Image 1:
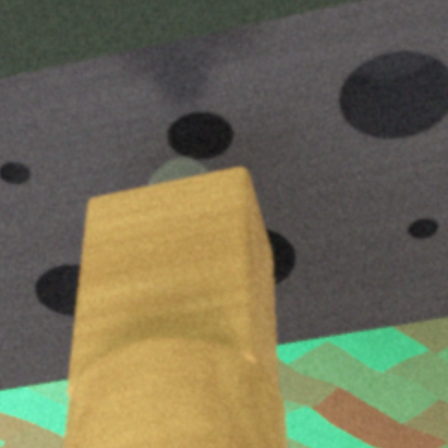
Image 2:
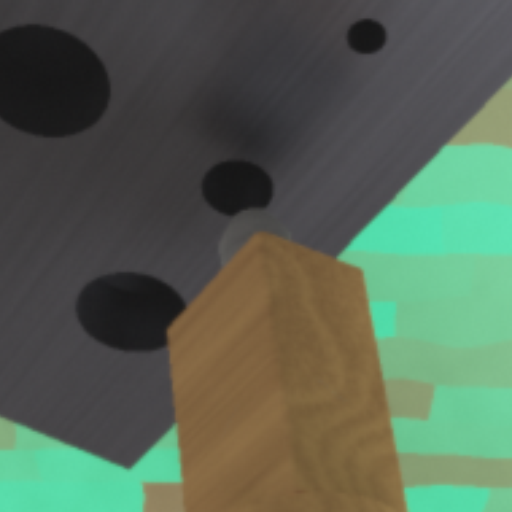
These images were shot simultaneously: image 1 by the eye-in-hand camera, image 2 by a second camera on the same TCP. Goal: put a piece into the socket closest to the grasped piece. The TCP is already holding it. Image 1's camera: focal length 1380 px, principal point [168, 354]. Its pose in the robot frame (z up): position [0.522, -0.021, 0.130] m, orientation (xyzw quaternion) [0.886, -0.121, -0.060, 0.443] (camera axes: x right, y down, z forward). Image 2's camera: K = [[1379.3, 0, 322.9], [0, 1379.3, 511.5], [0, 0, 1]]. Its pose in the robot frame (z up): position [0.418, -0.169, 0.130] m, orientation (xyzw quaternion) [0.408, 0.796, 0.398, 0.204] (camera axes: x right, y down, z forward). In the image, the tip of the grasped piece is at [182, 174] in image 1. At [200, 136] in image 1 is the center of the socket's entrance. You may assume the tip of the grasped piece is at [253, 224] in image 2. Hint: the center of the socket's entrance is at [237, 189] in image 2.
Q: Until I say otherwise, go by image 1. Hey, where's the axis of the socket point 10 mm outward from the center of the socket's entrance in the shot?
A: [201, 204]
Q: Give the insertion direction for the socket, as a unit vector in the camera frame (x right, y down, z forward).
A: [0.00, -0.80, 0.60]
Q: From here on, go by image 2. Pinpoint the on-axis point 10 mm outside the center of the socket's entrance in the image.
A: [233, 258]
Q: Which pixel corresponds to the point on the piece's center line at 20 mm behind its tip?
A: [276, 394]
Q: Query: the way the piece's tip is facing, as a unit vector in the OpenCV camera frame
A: [-0.13, -0.86, 0.49]
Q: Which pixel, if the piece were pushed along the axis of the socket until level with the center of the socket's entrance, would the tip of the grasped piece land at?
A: [255, 182]
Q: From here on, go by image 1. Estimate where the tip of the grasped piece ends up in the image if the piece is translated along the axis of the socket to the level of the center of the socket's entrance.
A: [182, 133]
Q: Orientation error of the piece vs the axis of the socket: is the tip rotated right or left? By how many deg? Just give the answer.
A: 1 degree right
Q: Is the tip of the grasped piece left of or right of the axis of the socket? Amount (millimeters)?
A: 1.9 mm left
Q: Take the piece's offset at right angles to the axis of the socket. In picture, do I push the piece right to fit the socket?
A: Yes
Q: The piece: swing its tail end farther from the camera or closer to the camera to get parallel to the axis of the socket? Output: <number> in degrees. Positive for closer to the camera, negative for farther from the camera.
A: -10
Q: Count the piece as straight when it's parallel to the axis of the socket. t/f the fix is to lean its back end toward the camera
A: false
